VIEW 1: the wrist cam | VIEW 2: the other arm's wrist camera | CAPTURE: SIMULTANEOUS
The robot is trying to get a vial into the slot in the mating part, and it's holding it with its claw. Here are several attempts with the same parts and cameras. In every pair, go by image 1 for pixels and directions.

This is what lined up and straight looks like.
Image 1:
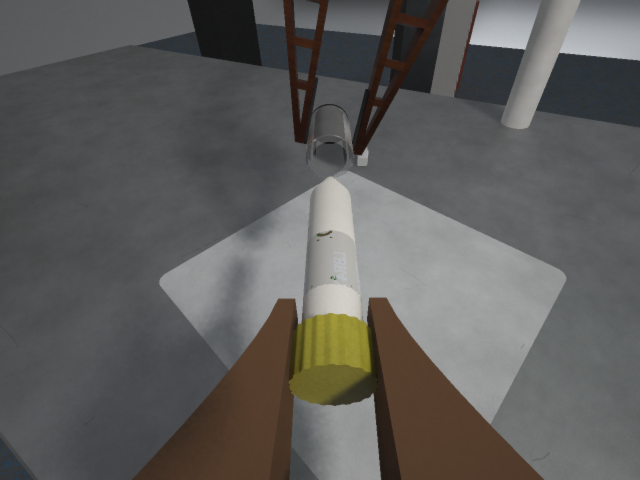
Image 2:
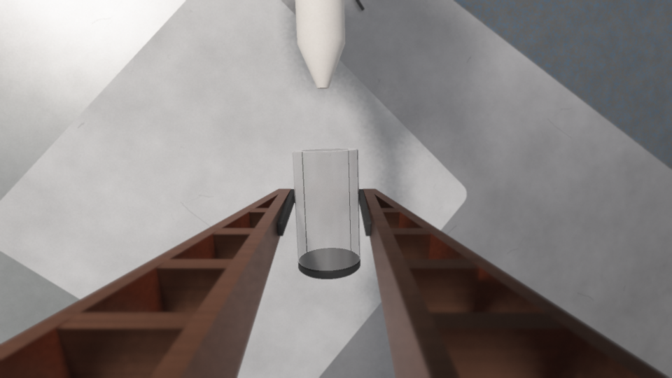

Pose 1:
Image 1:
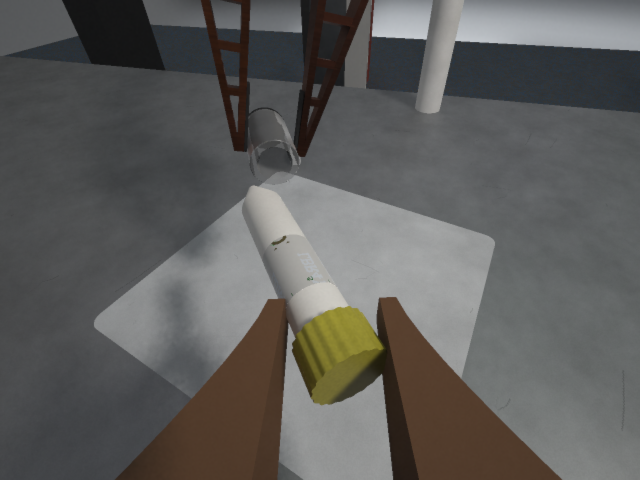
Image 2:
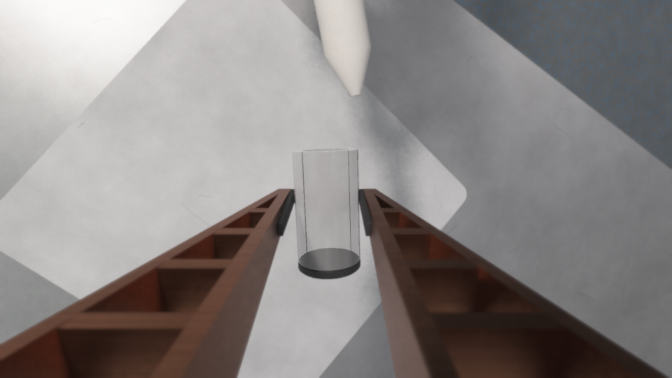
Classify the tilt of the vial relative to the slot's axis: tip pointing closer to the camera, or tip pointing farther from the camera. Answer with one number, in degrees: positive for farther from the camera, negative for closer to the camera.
0
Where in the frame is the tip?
(253, 189)
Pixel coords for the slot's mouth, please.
(275, 163)

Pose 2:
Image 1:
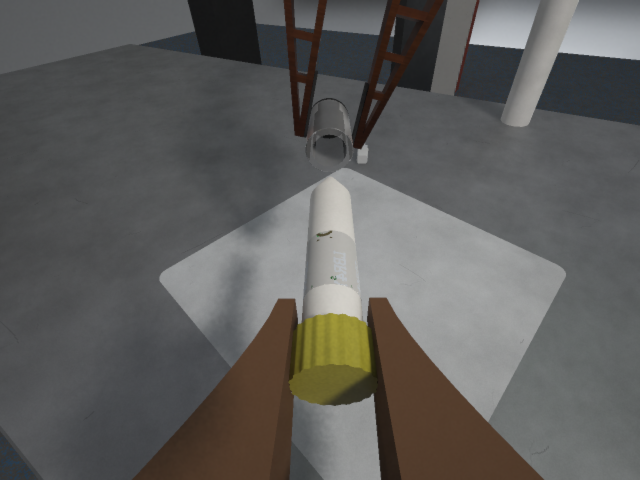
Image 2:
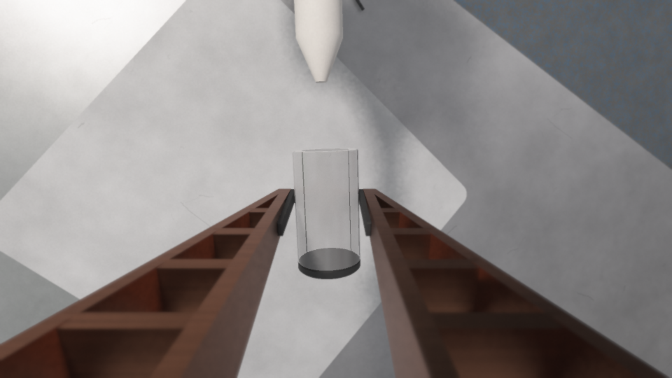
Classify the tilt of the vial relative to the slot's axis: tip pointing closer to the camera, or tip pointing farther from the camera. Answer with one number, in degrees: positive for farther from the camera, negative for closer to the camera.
0
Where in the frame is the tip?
(330, 180)
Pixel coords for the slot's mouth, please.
(329, 151)
